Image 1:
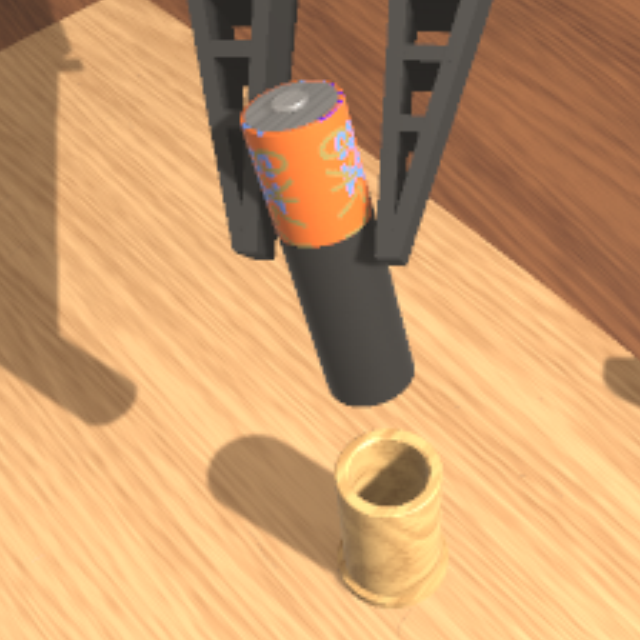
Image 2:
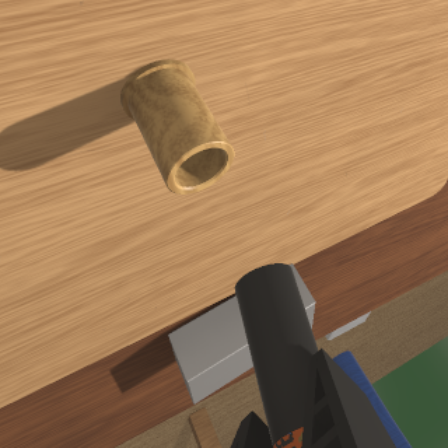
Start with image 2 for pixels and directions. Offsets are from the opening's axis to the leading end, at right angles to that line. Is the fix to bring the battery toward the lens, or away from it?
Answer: Toward the lens, 5 mm.
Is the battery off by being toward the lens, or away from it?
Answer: Away from the lens, 5 mm.
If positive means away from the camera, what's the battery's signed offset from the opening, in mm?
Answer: +5 mm
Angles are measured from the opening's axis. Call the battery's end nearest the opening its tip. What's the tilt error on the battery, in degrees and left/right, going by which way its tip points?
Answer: 13° right
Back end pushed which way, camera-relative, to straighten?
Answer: Away from the camera.
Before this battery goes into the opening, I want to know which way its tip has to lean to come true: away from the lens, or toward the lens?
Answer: Toward the lens
